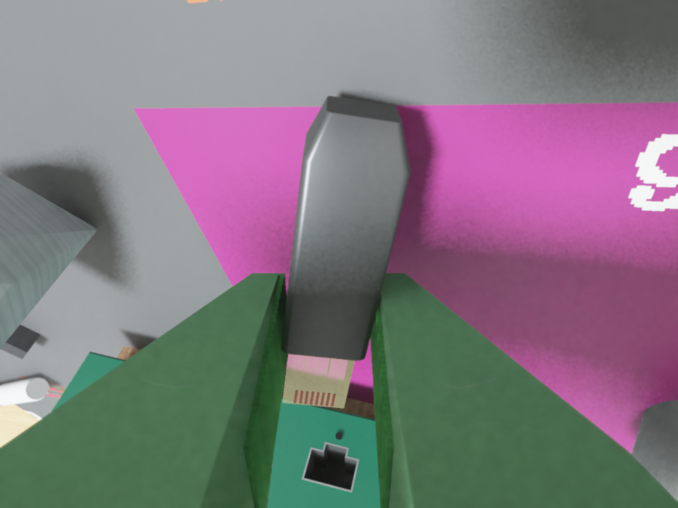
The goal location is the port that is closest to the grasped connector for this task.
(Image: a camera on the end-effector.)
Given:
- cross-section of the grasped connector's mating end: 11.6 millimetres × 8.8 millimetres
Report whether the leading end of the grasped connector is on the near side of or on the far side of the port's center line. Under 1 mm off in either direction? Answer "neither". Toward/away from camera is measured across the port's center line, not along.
far side
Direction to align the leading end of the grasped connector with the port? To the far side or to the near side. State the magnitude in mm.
near side, 3 mm
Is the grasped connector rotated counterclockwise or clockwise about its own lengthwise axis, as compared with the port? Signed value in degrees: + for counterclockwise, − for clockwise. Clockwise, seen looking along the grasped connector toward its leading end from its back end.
13
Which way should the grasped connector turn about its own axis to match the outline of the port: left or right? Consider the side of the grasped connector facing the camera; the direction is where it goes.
left
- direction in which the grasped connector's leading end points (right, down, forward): [-0.16, 0.84, 0.53]
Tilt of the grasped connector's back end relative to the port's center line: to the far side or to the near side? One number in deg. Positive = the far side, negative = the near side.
17
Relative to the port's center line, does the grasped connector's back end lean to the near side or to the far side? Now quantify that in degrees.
far side, 17°
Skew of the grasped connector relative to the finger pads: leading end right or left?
left
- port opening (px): (330,469)
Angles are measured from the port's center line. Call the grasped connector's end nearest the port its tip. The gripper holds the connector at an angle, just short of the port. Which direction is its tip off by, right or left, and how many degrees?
Left, 12 degrees
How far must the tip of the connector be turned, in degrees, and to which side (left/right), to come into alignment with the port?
12 degrees, right
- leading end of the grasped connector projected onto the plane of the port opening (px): (322,458)
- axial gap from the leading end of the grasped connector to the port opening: 42 mm
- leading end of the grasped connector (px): (313,392)
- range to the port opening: 13.5 cm
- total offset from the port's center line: 3 mm
